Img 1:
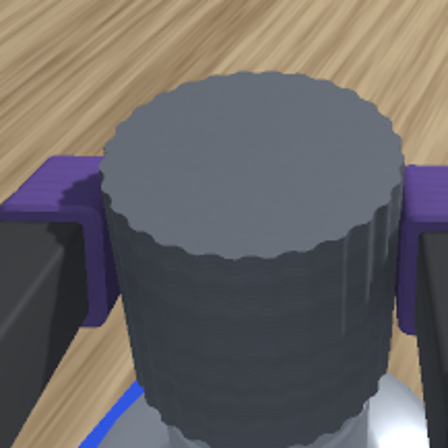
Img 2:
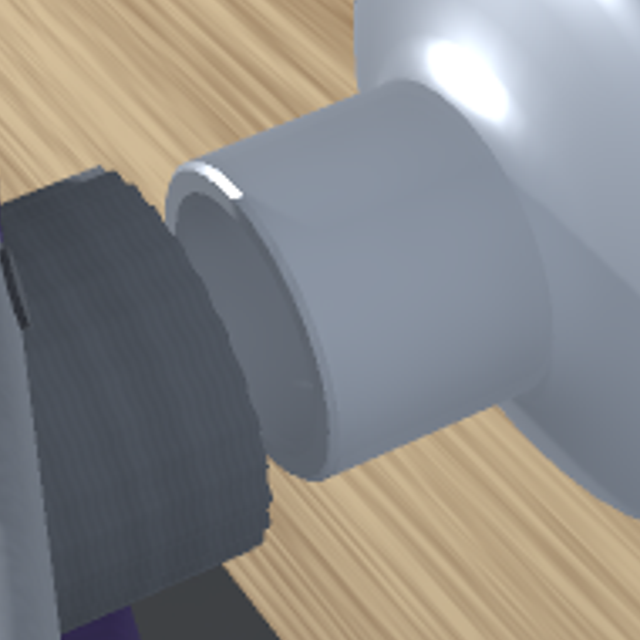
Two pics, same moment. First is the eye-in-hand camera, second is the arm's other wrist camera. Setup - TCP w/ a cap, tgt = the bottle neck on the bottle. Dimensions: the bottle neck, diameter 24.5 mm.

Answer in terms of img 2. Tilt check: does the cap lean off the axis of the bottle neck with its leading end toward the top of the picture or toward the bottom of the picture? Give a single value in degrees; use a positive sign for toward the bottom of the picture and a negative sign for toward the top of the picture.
0
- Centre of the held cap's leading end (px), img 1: (264, 341)
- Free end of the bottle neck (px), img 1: (267, 374)
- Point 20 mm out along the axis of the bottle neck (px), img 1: (261, 253)
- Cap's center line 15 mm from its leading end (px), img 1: (259, 246)
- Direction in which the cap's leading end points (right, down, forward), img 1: [-0.04, 0.81, 0.58]
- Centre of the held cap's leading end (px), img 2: (168, 357)
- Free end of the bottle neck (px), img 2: (242, 324)
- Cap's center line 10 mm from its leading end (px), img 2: (40, 410)
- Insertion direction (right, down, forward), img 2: [0.91, -0.35, 0.22]
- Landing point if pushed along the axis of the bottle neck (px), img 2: (243, 326)
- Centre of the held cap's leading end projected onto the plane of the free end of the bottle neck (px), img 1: (266, 375)
